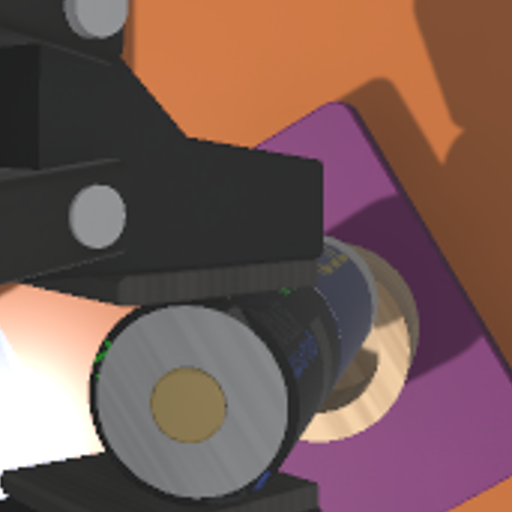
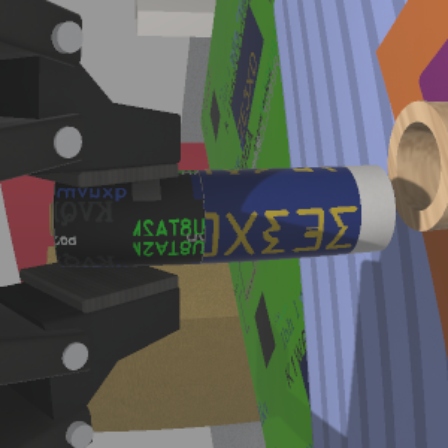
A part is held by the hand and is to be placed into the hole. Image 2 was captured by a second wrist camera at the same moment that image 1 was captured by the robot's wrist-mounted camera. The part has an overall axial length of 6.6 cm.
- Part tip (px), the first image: (312, 299)
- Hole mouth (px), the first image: (314, 349)
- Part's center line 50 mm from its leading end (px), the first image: (230, 369)
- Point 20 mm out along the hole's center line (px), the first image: (290, 377)
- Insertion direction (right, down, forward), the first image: [0.08, -0.01, 1.00]
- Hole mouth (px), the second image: (417, 166)
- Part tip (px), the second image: (377, 208)
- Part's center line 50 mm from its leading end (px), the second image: (135, 218)
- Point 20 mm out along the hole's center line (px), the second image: (331, 169)
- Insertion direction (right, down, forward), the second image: [0.98, 0.00, 0.19]
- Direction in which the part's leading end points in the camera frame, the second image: [0.98, 0.00, 0.19]
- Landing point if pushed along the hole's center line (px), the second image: (413, 205)
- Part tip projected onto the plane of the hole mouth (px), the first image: (321, 291)
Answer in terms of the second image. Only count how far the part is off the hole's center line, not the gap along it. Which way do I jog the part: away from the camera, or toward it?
toward
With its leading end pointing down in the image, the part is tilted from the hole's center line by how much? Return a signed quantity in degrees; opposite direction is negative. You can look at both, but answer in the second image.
-0.3
